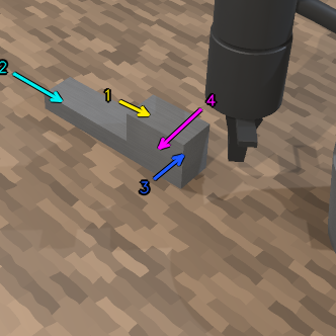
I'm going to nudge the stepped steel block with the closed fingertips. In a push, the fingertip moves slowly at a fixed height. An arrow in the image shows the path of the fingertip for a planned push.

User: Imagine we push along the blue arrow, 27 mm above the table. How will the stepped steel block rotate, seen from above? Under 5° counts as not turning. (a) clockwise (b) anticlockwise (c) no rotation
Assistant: b
